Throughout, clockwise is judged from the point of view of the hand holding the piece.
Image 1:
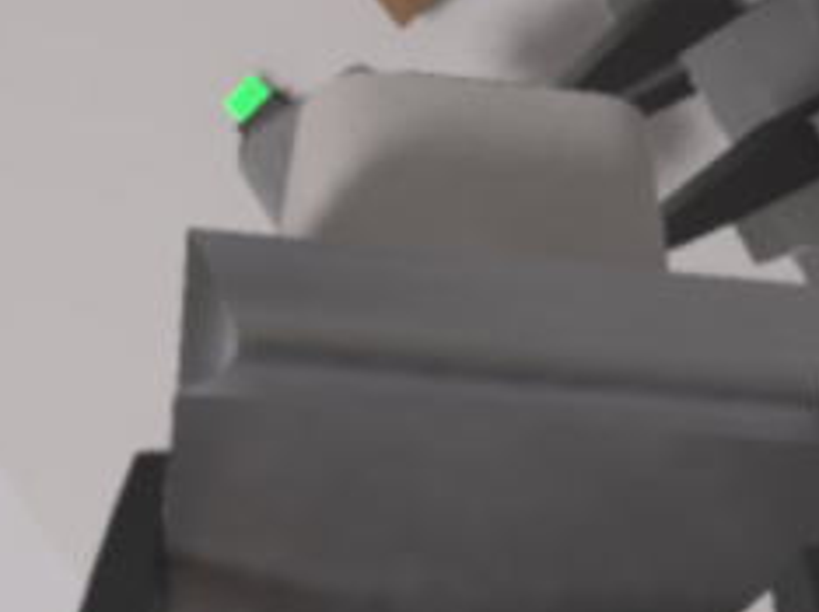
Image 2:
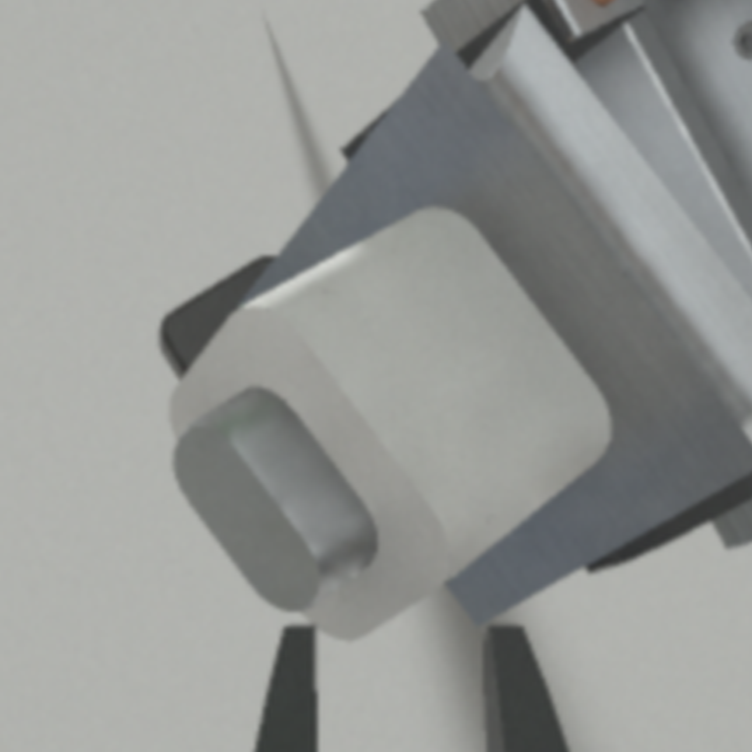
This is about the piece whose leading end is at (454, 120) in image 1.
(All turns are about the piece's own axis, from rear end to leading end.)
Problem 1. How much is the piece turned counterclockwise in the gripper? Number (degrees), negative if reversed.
-9

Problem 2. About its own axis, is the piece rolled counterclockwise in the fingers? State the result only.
no
